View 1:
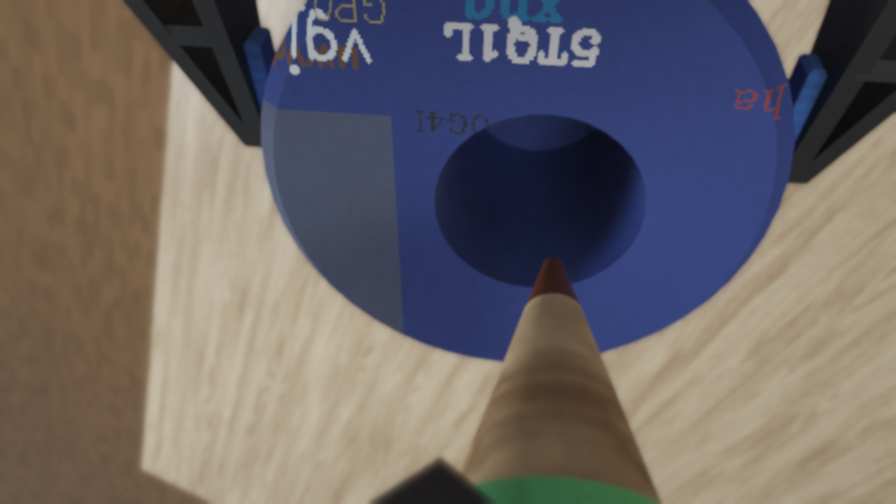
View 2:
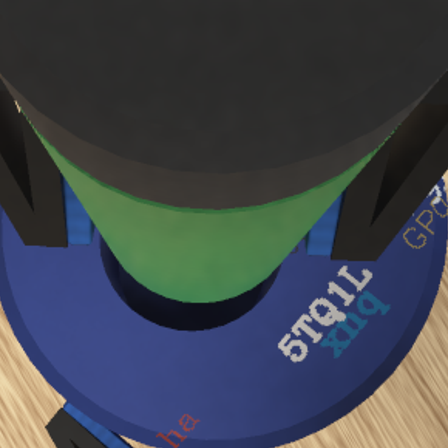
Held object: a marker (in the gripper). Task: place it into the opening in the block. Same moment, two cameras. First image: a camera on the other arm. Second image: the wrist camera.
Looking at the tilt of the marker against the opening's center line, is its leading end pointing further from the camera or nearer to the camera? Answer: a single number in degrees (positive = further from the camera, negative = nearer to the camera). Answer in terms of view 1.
0
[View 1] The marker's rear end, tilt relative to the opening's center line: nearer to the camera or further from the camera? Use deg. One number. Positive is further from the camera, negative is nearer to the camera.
0
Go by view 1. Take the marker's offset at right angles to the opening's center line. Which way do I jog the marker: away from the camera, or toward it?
away
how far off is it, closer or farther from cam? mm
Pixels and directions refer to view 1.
closer, 1.9 mm
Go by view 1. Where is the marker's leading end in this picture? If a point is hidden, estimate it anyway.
(552, 264)
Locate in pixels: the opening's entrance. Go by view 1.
(537, 210)
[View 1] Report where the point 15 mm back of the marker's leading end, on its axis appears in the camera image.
(553, 384)
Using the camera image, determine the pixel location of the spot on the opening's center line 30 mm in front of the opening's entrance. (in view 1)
(532, 429)
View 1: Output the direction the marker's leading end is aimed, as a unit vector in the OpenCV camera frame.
[0.12, -0.62, 0.77]
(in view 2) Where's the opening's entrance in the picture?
(191, 238)
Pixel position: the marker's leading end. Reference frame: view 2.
(197, 244)
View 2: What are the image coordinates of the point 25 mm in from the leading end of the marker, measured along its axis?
(199, 209)
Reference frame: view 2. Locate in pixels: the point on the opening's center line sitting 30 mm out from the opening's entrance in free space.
(192, 196)
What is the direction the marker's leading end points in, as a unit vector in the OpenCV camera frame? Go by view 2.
[0.09, -0.02, 1.00]
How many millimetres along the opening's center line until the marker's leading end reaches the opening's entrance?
12.0 mm
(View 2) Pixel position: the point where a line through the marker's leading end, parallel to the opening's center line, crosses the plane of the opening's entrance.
(196, 256)
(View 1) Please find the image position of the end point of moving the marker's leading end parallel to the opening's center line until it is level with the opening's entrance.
(552, 196)
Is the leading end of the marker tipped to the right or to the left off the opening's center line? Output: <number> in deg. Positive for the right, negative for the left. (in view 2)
0
